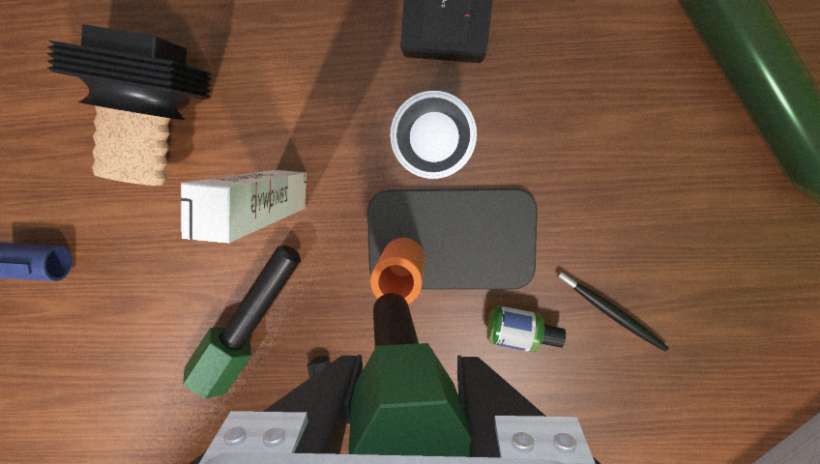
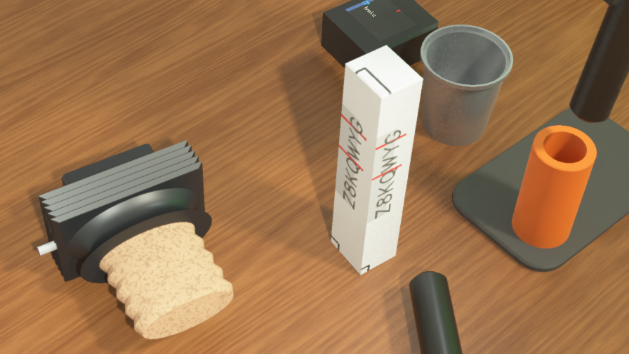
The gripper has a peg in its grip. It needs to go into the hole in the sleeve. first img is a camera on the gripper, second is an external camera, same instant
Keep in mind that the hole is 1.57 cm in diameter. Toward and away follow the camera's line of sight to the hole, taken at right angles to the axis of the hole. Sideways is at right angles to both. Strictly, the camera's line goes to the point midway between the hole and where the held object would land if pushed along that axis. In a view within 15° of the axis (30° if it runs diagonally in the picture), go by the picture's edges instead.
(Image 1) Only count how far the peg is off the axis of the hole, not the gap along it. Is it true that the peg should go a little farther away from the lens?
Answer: No

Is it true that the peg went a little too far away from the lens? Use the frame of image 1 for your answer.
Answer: Yes

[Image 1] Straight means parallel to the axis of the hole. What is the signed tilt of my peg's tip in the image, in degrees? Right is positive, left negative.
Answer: -8°

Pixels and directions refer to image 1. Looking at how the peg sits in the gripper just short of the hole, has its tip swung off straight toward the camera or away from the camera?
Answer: Its tip has swung 3° away from the camera.
